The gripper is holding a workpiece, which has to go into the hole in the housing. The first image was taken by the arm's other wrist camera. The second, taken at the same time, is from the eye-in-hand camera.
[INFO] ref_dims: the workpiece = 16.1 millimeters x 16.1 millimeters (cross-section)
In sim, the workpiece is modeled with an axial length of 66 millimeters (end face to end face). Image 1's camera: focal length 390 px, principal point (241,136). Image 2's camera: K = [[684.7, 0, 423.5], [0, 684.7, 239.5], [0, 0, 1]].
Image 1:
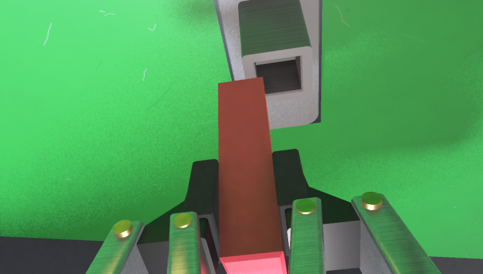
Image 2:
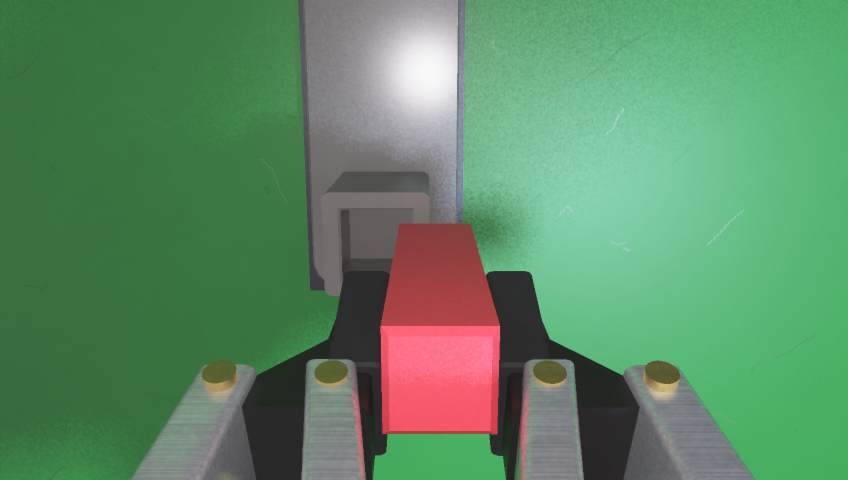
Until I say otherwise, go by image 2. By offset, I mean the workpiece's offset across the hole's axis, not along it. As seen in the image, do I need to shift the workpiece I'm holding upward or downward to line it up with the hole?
upward
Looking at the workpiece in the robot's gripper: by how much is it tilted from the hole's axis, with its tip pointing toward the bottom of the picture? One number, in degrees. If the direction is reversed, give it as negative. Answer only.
0.0
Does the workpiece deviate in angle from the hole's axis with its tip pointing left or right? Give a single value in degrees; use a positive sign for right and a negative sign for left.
0.0
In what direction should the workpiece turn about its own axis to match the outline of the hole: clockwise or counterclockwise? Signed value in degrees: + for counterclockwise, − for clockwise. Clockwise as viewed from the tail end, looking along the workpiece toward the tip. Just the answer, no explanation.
0.0
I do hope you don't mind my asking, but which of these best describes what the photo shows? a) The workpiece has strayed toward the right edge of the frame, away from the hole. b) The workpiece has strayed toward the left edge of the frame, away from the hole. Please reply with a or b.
a
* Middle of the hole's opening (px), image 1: (278,77)
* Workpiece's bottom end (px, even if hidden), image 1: (243,94)
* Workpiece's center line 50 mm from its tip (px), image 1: (251,214)
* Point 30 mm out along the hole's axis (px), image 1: (288,138)
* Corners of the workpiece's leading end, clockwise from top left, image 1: (221,82), (259,77), (263,104), (228,109)
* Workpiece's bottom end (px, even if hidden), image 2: (434,256)
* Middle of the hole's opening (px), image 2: (376,245)
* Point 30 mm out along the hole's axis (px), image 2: (365,282)
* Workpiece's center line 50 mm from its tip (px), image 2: (438,339)
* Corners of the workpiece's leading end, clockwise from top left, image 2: (404,227), (465,227), (464,285), (404,285)
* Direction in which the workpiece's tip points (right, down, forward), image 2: [0.00, -0.24, 0.97]
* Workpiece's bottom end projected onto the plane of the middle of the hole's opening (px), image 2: (434,249)
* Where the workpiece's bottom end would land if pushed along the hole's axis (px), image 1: (242,80)
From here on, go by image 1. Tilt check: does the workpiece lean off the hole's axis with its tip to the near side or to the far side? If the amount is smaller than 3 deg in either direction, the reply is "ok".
ok
